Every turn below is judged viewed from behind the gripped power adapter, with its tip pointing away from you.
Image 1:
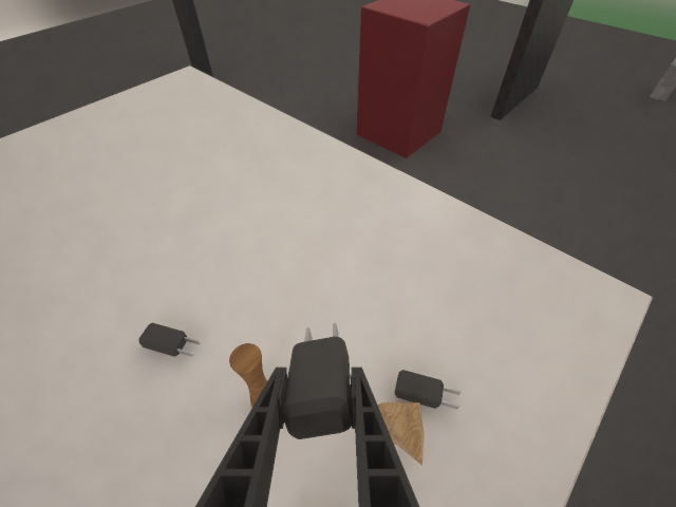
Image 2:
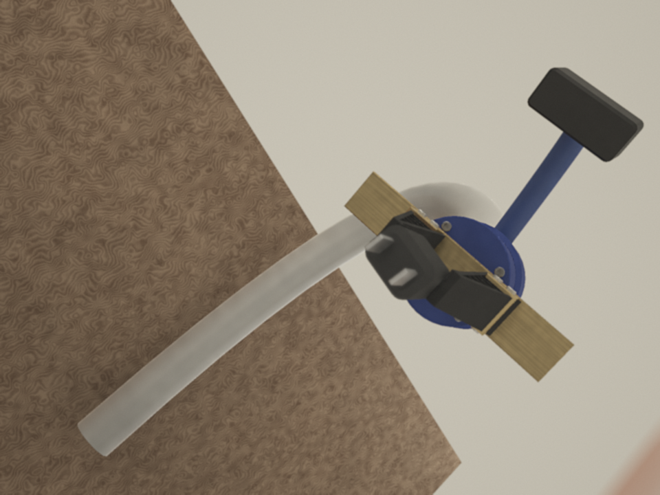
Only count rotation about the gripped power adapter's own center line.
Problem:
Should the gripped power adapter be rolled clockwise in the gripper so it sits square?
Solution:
yes
